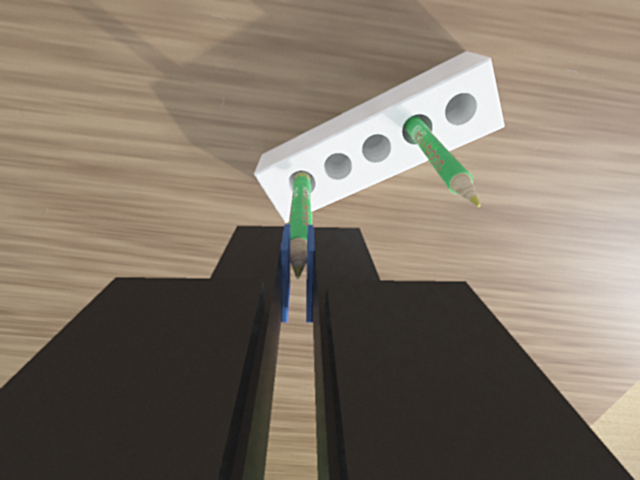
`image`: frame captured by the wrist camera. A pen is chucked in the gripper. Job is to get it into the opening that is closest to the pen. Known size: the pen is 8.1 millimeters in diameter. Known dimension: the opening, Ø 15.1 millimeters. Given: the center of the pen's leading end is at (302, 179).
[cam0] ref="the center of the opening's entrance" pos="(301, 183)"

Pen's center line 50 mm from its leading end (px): (300, 209)
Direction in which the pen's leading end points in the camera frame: [-0.04, -0.39, 0.92]
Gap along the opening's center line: 0.46 cm
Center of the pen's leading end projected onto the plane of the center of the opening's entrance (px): (302, 175)
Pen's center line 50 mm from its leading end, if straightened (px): (295, 231)

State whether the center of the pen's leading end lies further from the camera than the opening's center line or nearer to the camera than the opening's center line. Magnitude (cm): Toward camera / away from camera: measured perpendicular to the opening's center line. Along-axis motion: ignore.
Nearer, 0.43 cm

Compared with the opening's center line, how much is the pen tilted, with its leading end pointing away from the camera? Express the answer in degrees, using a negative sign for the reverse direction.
11

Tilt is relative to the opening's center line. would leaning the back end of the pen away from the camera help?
yes

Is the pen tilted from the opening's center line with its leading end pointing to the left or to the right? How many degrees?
Left, 1°

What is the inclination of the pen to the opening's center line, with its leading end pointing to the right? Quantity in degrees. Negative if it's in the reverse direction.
-1
